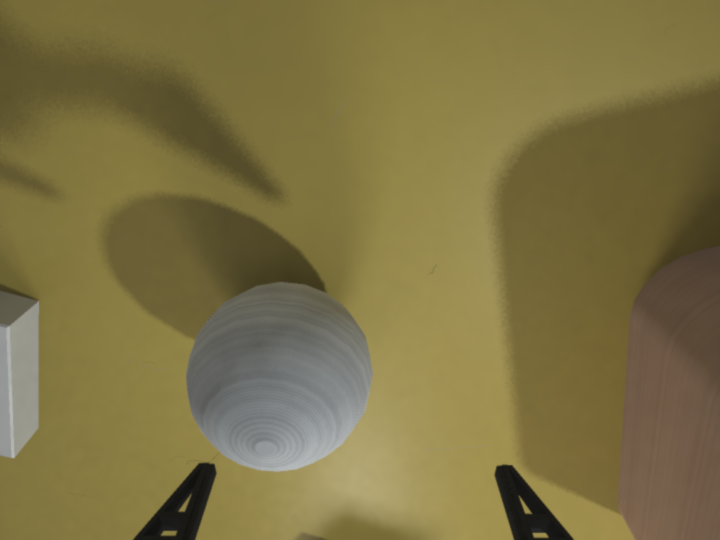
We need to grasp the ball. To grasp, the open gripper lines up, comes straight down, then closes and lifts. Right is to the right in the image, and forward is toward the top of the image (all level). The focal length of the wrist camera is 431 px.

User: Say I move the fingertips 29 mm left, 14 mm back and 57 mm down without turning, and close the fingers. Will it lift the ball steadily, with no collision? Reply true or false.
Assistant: true

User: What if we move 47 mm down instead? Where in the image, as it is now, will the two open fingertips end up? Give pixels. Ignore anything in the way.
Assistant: (252, 355) and (460, 357)
